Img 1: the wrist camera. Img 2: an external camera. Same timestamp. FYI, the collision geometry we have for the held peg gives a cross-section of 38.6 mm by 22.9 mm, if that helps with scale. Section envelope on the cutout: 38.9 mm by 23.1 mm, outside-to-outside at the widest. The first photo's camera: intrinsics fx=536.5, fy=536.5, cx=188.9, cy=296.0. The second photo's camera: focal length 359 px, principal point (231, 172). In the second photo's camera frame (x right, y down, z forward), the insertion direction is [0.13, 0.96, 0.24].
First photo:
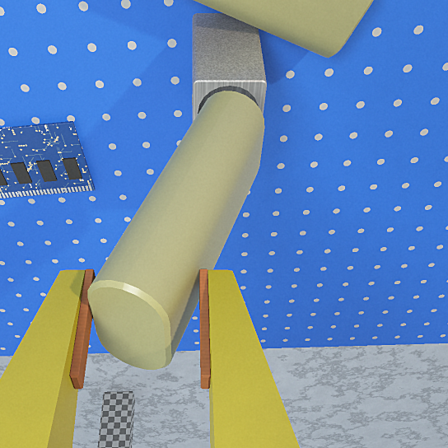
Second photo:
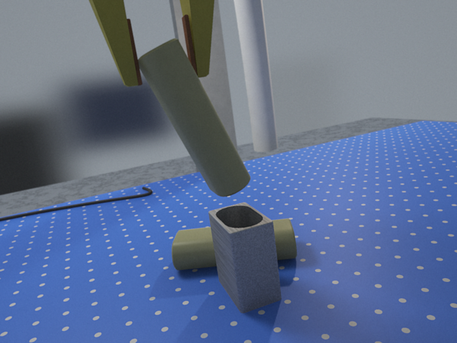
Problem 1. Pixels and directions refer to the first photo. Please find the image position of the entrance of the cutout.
(226, 130)
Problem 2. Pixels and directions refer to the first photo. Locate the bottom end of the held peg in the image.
(232, 138)
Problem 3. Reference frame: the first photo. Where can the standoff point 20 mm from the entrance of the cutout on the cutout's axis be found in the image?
(229, 164)
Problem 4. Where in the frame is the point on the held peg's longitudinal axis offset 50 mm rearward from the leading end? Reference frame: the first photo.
(181, 233)
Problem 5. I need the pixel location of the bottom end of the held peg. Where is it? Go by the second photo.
(229, 184)
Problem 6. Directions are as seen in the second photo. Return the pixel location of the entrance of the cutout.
(238, 215)
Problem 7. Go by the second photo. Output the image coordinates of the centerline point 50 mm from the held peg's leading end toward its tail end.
(190, 113)
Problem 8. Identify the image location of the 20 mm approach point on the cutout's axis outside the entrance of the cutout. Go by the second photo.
(234, 184)
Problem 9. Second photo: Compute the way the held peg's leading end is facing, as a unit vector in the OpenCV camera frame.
[0.45, 0.83, 0.33]
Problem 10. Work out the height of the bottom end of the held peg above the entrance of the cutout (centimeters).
1.8 cm
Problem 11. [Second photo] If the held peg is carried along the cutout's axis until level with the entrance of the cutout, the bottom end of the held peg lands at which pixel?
(233, 211)
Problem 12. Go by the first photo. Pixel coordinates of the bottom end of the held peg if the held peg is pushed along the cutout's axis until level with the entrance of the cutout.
(229, 109)
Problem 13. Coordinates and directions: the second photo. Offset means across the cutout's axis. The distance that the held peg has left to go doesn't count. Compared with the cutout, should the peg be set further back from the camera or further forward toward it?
Further forward
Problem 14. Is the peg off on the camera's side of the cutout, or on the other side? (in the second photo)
the other side
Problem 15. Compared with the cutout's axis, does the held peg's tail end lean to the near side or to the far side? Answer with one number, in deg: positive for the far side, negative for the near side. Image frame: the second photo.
-6
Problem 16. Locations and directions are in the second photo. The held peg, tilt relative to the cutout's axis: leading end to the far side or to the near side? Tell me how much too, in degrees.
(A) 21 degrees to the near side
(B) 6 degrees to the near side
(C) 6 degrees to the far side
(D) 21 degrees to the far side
C
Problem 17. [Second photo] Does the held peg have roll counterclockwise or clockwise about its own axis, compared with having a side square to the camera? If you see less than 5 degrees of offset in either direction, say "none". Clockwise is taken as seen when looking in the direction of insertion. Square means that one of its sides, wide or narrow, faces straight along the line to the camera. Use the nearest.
Counterclockwise
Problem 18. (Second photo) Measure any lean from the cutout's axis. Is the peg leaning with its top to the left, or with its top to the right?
Top to the left
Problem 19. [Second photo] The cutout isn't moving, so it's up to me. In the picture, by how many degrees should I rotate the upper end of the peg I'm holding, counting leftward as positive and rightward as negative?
-20°
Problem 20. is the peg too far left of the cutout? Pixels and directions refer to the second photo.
yes
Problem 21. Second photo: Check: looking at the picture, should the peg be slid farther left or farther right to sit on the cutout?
Farther right
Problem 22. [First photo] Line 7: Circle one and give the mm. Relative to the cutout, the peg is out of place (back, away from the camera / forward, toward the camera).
Forward, toward the camera, 10 mm
